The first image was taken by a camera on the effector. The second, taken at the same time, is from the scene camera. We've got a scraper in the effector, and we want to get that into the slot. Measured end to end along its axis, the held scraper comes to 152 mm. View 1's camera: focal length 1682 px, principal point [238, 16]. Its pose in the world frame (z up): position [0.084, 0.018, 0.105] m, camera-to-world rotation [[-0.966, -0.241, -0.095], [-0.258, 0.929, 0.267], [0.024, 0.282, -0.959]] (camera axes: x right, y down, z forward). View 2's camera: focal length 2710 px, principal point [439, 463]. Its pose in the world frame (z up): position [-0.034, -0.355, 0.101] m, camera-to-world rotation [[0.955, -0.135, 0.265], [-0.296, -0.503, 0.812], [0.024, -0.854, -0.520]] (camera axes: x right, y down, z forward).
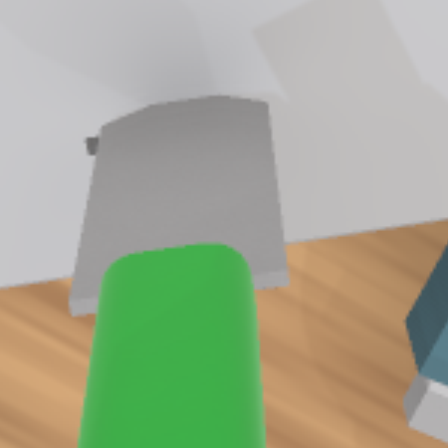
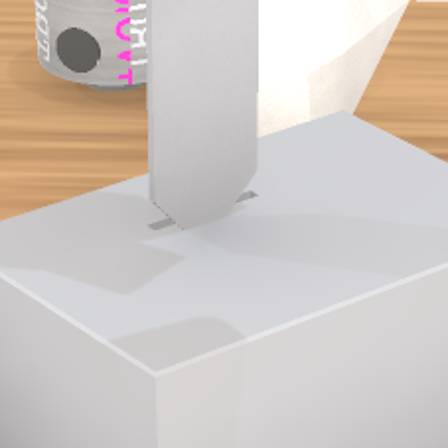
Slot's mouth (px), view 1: [169, 134]
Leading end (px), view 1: [186, 102]
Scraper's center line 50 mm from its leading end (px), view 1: [181, 232]
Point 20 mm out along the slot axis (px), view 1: [167, 185]
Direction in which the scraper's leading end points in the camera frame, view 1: [-0.02, -0.26, 0.97]
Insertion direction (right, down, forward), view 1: [-0.02, -0.28, 0.96]
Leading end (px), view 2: [204, 222]
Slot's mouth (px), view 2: [203, 210]
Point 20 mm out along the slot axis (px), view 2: [201, 114]
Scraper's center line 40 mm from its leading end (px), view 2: [203, 26]
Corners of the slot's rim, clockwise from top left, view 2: [146, 225], [250, 190], [259, 195], [155, 230]
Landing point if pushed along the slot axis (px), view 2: [204, 223]
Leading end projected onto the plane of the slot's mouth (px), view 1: [186, 102]
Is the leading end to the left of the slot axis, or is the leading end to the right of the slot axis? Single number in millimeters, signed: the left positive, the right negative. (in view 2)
0
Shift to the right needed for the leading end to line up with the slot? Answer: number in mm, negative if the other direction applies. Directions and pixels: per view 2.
0
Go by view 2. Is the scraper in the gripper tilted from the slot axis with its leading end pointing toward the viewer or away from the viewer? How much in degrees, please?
Away, 1°
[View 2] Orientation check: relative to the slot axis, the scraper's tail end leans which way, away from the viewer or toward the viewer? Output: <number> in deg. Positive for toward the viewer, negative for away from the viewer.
1
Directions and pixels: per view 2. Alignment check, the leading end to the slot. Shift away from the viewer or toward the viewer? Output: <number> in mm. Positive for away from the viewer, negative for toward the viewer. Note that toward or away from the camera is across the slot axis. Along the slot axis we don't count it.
6
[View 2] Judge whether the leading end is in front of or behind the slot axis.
In front
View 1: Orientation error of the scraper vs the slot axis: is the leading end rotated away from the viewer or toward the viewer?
Away
